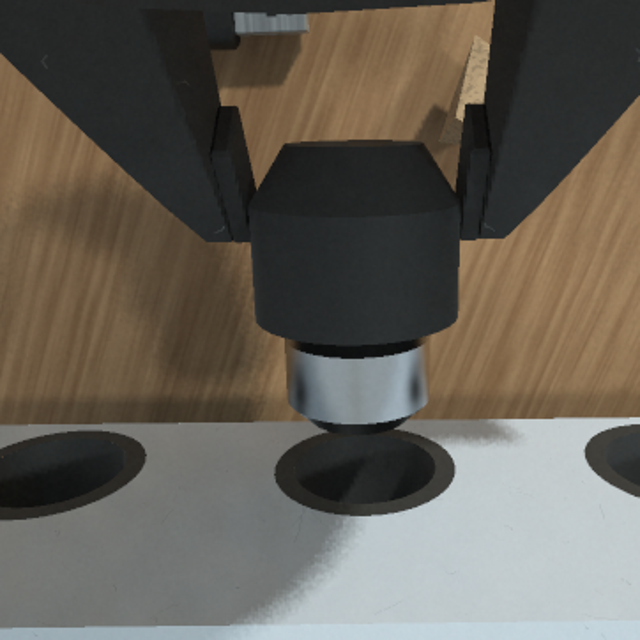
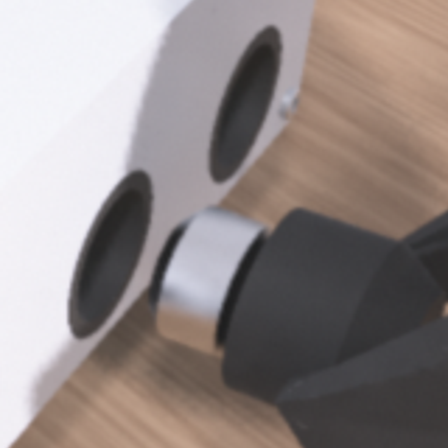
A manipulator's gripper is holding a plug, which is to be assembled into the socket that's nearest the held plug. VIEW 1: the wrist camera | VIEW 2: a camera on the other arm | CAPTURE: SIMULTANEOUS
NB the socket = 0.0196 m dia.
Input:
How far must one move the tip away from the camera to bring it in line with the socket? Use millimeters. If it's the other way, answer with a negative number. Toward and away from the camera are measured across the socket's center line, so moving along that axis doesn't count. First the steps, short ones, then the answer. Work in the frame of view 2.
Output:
View 2: tip at (170, 264), socket at (110, 255)
View 1: tip at (359, 413), socket at (365, 466)
Let g be the gap along the axis, d the offset away from view 2's camera, and s the offset downward in view 2
s ≈ -1.6 mm
In view 2 it looks 8.1 mm out along the axis: 0.94 g + 0.33 d = 8.1
In view 1 it looks -0.6 mm across the axis (right is positive): -0.74 d + 0.67 s = -0.6
Solving: g = 8.8 mm, d = -0.6 mm
=> 0.6
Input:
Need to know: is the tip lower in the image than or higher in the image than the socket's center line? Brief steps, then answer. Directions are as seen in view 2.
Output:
Tip at (170, 264), socket at (110, 255)
Gap along the axis ≈ 8.8 mm
Pushed straight in, it lands at (113, 244)
Its miss has a component of 11.9 px up in the image
Scale that way ≈ 7.26 px/mm
Offset = 11.9 / 7.26 = 1.6 mm
=> higher
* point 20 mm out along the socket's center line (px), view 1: (362, 329)
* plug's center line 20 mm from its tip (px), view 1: (356, 267)
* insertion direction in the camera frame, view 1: [0.01, 0.96, 0.27]
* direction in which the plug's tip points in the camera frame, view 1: [0.01, 0.96, 0.27]
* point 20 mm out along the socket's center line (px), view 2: (242, 304)
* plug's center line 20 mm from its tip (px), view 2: (307, 314)
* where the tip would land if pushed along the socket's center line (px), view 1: (360, 472)
